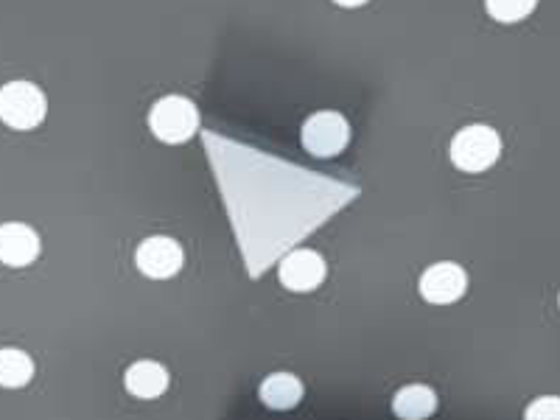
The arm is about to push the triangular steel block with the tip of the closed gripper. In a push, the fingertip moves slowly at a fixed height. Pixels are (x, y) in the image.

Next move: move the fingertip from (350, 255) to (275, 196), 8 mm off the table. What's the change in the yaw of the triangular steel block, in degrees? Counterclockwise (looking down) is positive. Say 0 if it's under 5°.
0
